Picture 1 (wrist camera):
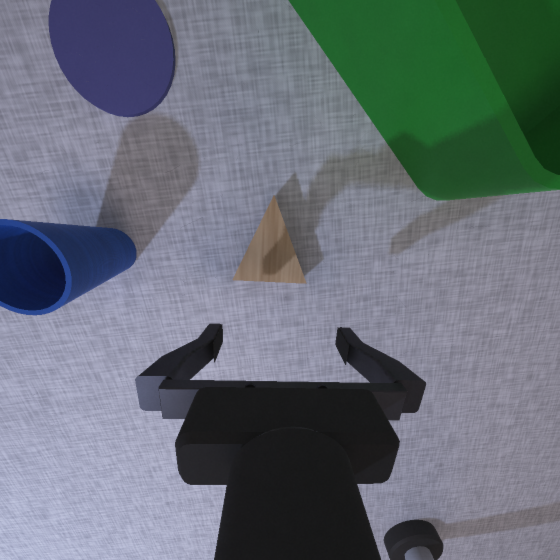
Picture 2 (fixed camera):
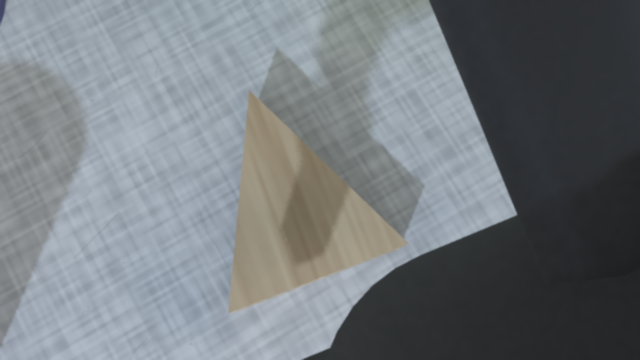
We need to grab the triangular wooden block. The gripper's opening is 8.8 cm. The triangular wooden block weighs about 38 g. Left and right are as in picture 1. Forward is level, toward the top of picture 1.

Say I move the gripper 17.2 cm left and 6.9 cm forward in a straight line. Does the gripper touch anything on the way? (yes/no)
yes
